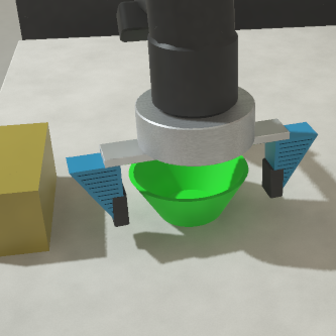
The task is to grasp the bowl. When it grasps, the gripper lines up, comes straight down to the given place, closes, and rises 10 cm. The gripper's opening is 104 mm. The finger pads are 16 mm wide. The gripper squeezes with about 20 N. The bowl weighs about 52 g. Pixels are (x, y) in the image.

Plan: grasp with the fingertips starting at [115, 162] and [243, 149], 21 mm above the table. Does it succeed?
No.
